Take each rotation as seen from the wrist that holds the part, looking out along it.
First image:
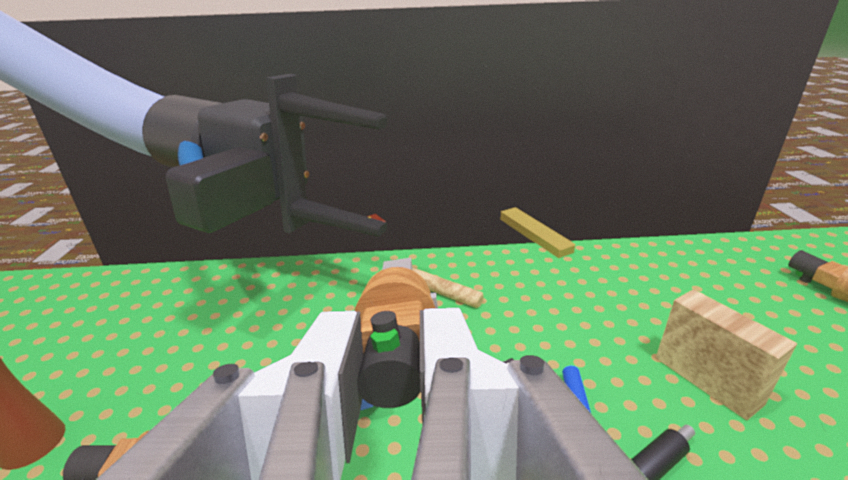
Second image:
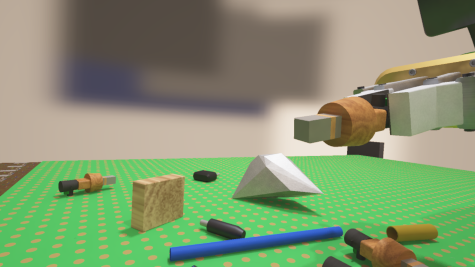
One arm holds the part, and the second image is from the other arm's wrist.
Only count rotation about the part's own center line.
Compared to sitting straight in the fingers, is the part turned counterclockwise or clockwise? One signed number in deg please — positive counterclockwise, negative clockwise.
7
